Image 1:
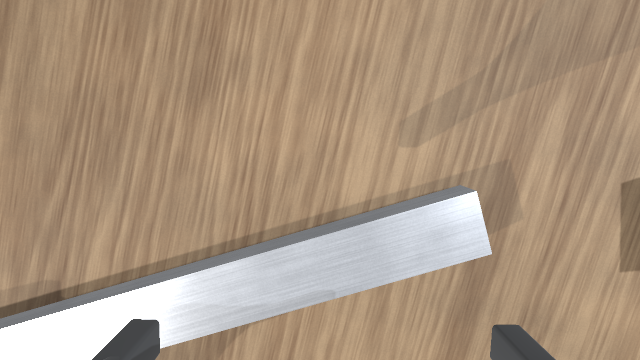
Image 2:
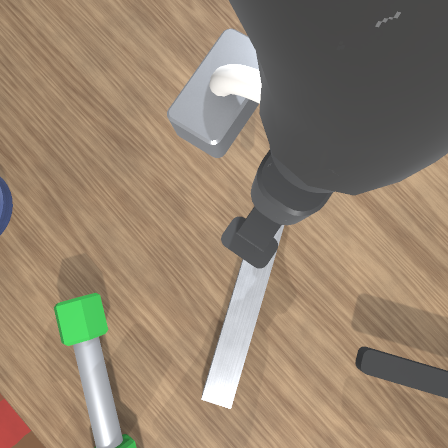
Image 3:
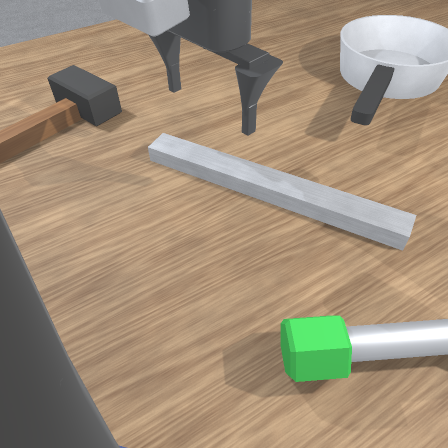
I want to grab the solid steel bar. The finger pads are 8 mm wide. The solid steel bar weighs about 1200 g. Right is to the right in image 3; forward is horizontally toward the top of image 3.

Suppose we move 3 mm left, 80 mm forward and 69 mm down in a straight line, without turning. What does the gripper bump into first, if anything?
Nothing
